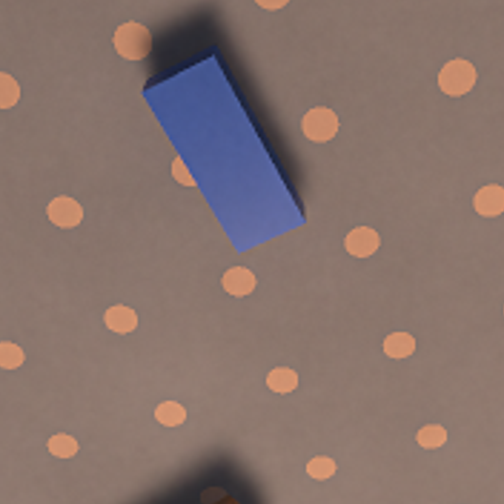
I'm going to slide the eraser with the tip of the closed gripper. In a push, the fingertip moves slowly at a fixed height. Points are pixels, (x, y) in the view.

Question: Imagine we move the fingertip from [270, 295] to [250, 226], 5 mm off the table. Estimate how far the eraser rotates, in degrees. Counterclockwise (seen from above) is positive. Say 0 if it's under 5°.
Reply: 0
